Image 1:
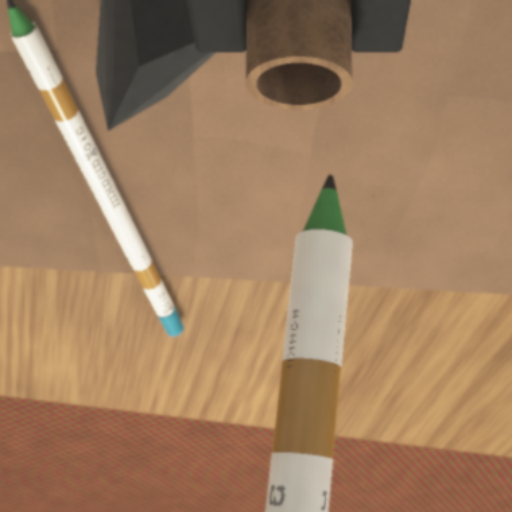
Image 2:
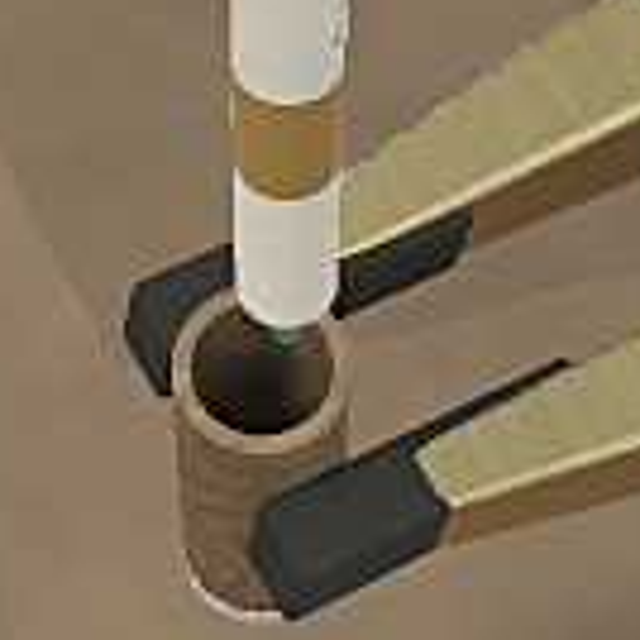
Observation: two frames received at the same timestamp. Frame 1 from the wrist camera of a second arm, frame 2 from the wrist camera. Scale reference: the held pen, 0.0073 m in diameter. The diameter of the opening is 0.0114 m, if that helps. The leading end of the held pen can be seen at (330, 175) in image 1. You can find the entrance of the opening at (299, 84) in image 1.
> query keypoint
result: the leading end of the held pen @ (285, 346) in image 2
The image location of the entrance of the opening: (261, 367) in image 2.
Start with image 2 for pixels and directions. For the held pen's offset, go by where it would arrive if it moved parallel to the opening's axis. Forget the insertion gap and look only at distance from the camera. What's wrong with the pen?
Too close to the camera.
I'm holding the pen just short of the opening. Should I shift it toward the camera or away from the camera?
I should shift it away from the camera.
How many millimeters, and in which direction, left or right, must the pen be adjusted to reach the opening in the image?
1.8 mm, left
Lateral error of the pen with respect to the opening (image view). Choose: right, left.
Right
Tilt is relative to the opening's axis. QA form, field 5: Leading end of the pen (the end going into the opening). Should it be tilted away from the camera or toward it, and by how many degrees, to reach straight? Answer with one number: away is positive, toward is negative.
7°
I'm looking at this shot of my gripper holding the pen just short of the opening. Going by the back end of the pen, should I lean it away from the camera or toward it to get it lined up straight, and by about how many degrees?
Toward the camera, 7°
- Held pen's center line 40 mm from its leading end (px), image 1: (299, 486)
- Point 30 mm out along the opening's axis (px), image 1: (299, 304)
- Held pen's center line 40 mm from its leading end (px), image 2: (288, 25)
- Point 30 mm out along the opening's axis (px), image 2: (262, 196)
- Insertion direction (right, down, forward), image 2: [-0.02, 0.58, 0.82]
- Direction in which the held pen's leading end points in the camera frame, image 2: [-0.02, 0.67, 0.74]
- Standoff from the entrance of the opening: 12.8 mm
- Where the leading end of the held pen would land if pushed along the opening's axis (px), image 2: (284, 412)
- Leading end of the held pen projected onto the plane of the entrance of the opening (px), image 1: (329, 86)
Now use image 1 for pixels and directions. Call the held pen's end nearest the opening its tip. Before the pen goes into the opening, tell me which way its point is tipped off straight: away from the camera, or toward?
Away
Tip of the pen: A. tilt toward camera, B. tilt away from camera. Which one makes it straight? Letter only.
A
